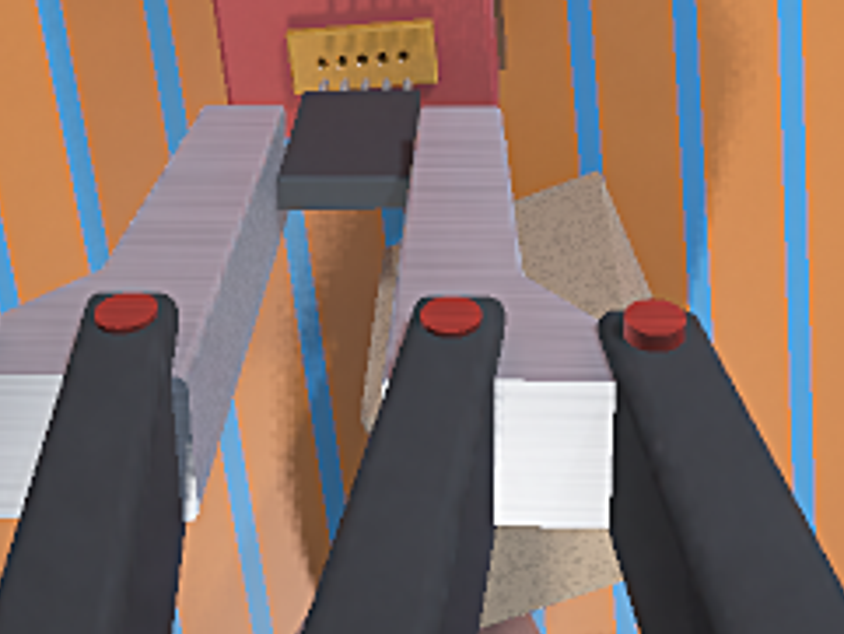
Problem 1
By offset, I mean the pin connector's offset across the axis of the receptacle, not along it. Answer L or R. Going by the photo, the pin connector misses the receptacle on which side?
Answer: R
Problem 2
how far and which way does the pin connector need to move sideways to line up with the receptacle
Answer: 1.1 mm left
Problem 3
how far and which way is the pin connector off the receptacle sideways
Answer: 1.1 mm right
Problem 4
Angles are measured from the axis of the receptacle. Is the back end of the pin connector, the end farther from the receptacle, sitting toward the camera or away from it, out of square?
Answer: Toward the camera
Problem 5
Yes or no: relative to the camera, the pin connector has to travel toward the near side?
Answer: Yes
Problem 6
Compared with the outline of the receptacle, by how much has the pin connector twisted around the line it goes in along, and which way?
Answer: Clockwise, 5°.
